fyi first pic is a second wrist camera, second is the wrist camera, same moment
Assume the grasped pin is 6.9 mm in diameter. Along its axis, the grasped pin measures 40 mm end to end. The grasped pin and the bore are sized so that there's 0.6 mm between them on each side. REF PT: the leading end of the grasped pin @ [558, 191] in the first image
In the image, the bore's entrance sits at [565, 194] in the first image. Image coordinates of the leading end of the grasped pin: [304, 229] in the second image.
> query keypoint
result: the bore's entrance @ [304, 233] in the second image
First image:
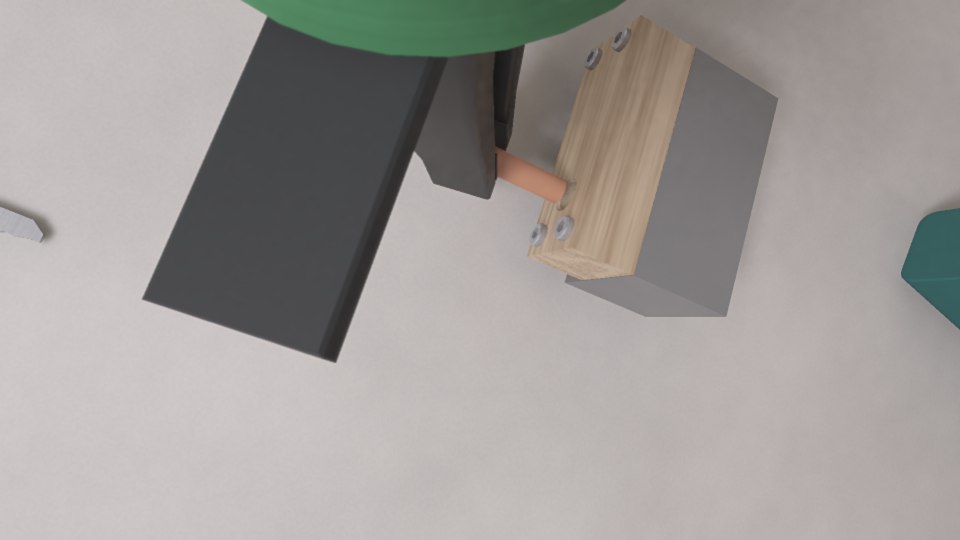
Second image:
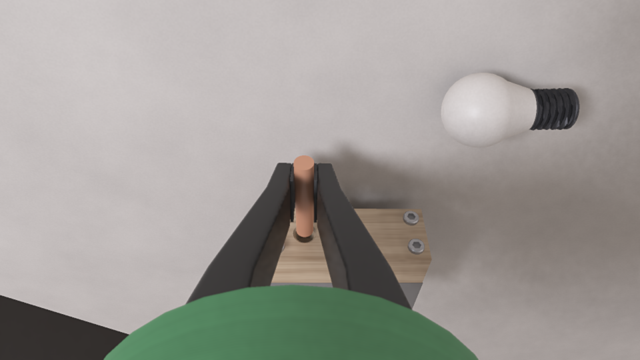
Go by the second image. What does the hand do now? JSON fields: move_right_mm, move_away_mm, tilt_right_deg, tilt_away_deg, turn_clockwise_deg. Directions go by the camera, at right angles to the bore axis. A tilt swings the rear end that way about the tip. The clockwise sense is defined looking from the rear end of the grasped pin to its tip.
{"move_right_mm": 0.0, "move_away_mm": -0.2, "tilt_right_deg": 0, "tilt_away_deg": 0, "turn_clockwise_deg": 0}
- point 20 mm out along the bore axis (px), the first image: [501, 163]
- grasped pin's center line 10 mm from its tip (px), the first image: [527, 176]
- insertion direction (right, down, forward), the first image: [0.87, 0.36, 0.33]
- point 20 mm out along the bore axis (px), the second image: [304, 203]
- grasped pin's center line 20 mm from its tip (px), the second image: [304, 199]
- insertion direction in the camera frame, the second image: [-0.03, 0.67, 0.74]
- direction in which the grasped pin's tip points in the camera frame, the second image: [-0.02, 0.67, 0.74]
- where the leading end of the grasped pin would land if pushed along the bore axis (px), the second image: [304, 232]
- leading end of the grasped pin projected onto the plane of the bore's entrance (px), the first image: [565, 194]
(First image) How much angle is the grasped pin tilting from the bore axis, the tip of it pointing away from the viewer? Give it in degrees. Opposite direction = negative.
0
